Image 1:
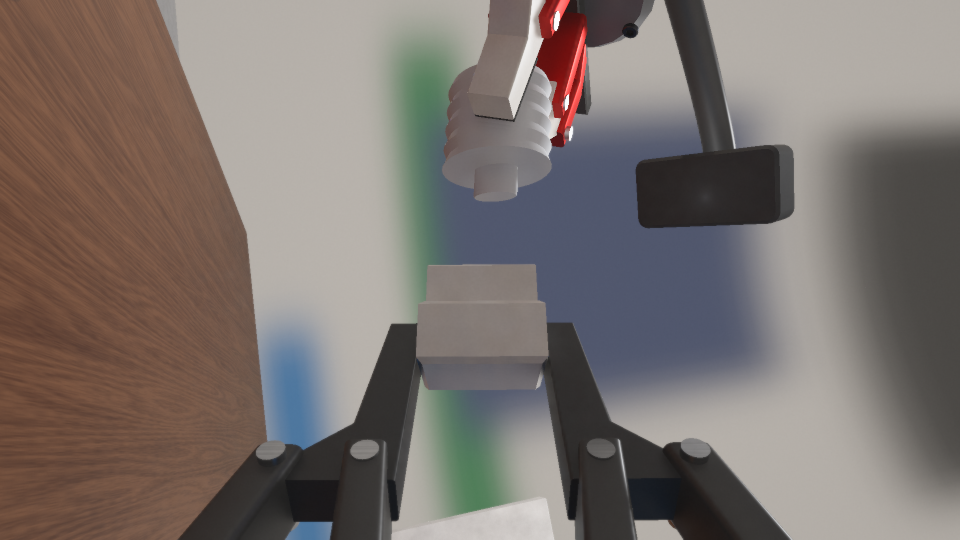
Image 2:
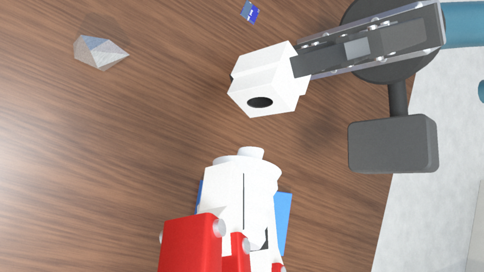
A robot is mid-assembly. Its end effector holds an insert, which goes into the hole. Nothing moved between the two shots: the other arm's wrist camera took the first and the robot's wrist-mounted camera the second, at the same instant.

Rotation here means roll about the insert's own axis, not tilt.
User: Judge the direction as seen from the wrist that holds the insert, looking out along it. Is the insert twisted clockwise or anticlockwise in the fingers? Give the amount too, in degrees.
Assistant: 0°
